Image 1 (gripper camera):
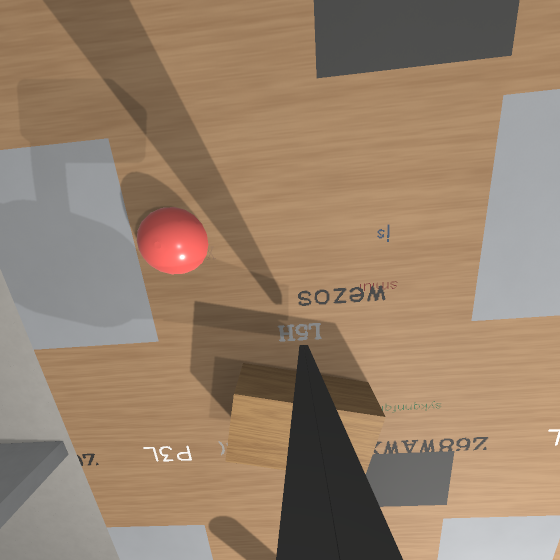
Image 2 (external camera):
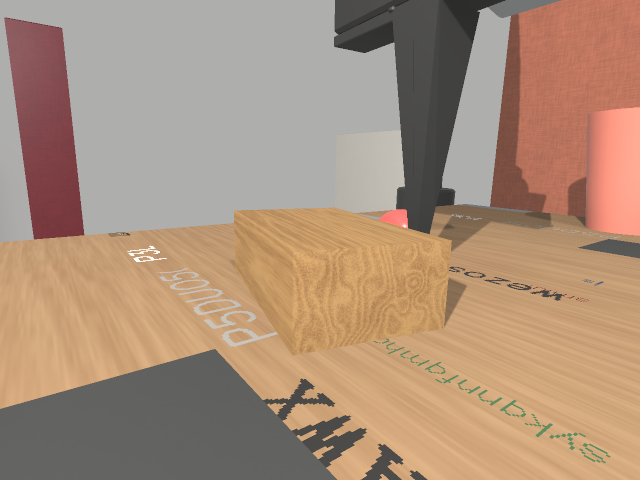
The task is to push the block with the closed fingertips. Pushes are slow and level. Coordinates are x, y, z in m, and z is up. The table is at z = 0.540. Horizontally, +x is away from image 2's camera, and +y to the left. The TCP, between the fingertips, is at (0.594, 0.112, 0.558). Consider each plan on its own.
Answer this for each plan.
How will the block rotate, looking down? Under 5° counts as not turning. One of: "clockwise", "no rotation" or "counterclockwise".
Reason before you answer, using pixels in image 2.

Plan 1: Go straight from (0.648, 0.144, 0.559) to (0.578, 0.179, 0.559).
Center of mass: (319, 258)
Path: (348, 222) to (285, 244)
Looking along the push, its line passes 0.021 m right of the center of mass.
Pushing on the right turns it counterclockwise.
Answer: counterclockwise

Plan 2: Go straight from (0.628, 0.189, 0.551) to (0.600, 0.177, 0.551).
Center of mass: (319, 258)
Path: (276, 240) to (292, 251)
The line of the push goes through the center of mass.
That leaves almost no lever to turn it.
Answer: no rotation

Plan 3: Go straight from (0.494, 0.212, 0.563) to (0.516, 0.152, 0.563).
Center of mass: (319, 258)
Path: (126, 296) to (353, 276)
Looking along the push, its line passes 0.049 m right of the center of mass.
Pushing on the right turns it counterclockwise.
Answer: counterclockwise
